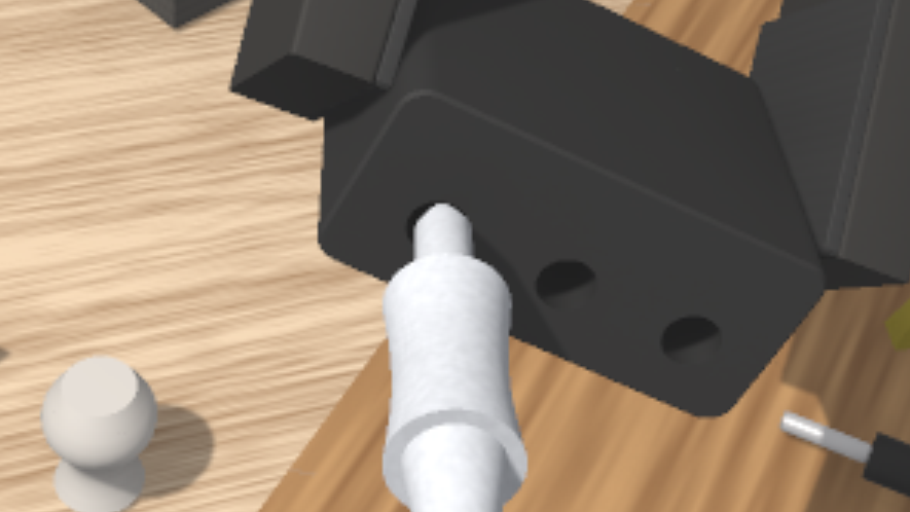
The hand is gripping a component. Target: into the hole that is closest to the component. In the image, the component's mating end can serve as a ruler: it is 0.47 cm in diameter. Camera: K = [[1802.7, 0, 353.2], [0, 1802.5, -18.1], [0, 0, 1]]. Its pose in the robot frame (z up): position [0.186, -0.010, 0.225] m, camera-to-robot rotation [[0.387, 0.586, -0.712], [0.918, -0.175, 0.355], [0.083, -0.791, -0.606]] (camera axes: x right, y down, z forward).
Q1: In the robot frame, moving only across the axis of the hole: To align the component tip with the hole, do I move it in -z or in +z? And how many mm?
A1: -z, 2.6 mm
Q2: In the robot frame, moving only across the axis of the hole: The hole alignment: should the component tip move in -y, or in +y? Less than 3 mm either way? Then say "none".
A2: none
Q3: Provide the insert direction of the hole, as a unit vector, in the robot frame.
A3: [-0.90, 0.41, -0.17]
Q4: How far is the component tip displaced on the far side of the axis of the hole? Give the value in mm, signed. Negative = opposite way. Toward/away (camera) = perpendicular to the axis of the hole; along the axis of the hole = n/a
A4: -2.6
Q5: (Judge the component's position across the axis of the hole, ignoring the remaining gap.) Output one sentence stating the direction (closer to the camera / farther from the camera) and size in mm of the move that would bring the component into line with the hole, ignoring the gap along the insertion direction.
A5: Move it 2.6 mm farther from the camera.
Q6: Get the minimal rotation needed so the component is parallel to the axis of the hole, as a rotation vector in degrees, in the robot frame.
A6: [0, 0, 0]
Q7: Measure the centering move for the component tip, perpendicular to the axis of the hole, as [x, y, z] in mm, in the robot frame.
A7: [0.4, -0.3, -2.6]
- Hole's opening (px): (437, 227)
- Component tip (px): (442, 213)
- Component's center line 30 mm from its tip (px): (454, 466)
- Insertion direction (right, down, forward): [0.02, -0.46, 0.89]
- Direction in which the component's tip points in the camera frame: [0.02, -0.46, 0.89]
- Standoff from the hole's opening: 1.6 mm
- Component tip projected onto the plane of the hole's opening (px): (441, 202)
